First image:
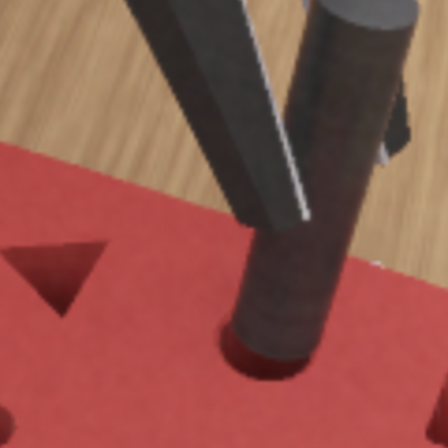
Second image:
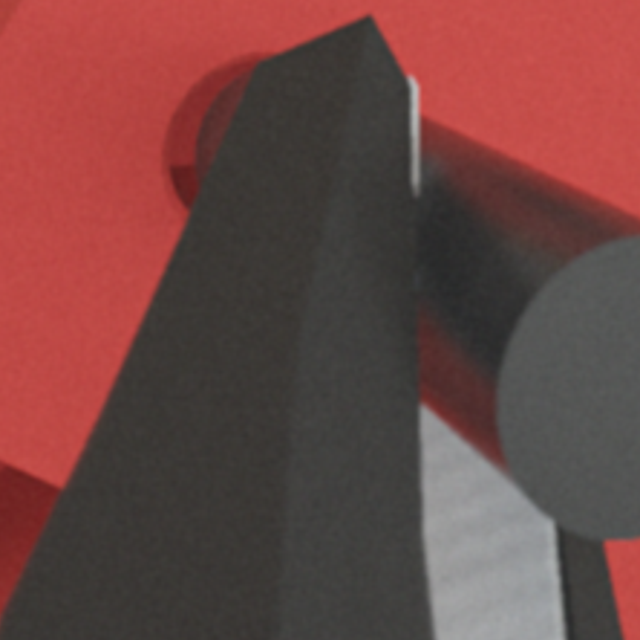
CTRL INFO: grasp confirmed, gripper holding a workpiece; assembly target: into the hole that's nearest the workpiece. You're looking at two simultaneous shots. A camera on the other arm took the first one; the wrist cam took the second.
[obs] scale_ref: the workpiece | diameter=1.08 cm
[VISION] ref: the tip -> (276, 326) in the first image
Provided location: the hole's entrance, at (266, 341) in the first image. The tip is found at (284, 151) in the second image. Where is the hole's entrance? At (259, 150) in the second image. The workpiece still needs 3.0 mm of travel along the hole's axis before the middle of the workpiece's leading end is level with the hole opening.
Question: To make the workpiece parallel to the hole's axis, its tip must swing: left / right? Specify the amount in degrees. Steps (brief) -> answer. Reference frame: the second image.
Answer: Tip at (284, 151)
30 mm back along its center line: (478, 281)
If it were straight, that would be at (534, 354)
The difference has a component of 53.5 px left
At about 20.93 px/mm, that's 53.5 / 20.93 = 2.6 mm
Its back end leans asin(2.6 / 30) = 5° that way, so its tip points right
Answer: left, 5°

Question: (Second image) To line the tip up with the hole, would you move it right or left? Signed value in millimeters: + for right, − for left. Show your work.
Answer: Tip at (284, 151), hole at (259, 150)
Gap along the axis ≈ 3.0 mm
Pushed straight in, it lands at (266, 137)
Its miss has a component of 7.6 px right
Scale that way ≈ 15.83 px/mm
Offset = 7.6 / 15.83 = 0.5 mm
Answer: -0.5

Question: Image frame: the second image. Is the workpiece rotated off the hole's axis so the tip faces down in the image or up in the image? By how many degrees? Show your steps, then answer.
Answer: Tip at (284, 151)
30 mm back along its center line: (478, 281)
If it were straight, that would be at (534, 354)
The difference has a component of 80.8 px up in the image
At about 21.89 px/mm, that's 80.8 / 21.89 = 3.7 mm
Its back end leans asin(3.7 / 30) = 7° that way, so its tip points down in the image
Answer: down, 7°

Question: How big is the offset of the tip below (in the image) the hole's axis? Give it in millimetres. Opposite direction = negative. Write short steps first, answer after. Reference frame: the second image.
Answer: Tip at (284, 151), hole at (259, 150)
Gap along the axis ≈ 3.0 mm
Pushed straight in, it lands at (266, 137)
Its miss has a component of 12.6 px up in the image
Scale that way ≈ 16.0 px/mm
Offset = 12.6 / 16.0 = 0.8 mm
Answer: -0.8

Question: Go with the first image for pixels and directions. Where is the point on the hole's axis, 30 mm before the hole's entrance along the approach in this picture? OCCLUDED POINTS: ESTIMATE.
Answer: (297, 154)

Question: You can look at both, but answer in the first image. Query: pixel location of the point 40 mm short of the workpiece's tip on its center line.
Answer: (356, 38)

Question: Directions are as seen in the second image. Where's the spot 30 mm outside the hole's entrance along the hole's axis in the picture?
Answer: (492, 346)

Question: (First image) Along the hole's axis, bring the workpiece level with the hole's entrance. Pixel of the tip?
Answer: (274, 343)

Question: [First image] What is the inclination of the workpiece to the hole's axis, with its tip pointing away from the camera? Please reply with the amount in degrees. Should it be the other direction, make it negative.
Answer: -7
